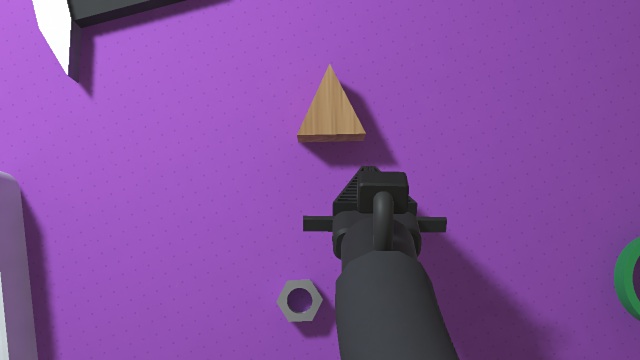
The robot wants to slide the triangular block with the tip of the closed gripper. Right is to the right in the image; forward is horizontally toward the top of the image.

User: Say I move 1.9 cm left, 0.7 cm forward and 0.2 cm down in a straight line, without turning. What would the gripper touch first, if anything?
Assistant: Nothing
